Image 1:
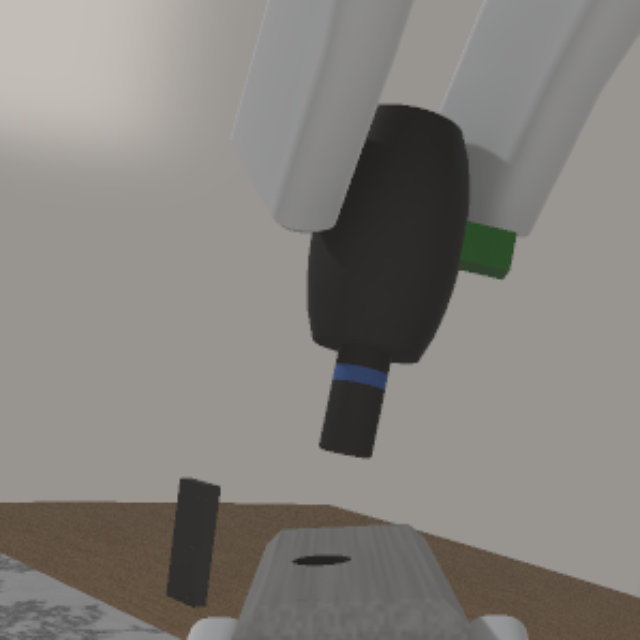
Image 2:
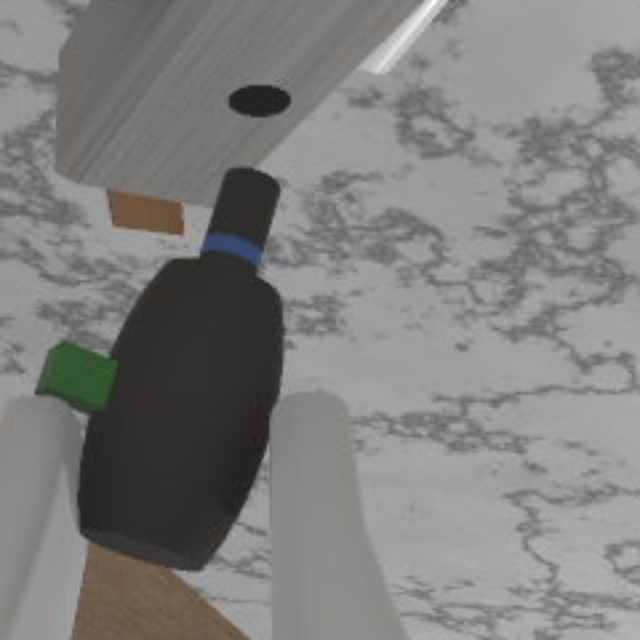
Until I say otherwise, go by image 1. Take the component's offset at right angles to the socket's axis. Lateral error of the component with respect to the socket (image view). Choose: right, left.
Right

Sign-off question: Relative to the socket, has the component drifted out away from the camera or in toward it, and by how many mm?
In toward the camera, 3.5 mm

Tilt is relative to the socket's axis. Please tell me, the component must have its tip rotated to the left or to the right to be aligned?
To the right.

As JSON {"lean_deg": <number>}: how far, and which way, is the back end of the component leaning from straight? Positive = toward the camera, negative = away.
{"lean_deg": -8}

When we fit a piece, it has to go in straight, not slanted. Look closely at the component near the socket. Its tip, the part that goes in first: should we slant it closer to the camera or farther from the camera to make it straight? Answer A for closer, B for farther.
B
